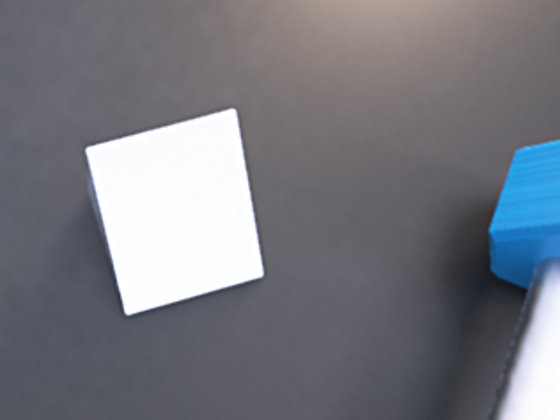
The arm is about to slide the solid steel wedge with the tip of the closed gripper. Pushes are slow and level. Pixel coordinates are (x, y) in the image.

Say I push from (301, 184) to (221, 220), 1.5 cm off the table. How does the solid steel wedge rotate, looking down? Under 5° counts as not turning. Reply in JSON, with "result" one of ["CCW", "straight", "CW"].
{"result": "CW"}
